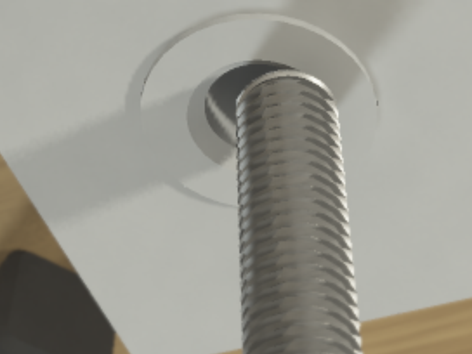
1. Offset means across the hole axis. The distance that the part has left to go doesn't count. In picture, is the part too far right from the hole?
Yes
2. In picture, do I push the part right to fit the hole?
No
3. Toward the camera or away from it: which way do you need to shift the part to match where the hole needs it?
Away
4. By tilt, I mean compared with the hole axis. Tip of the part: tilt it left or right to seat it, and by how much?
Right by 3°
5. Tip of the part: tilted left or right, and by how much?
Left by 3°
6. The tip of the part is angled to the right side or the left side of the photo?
It is angled to the left side.
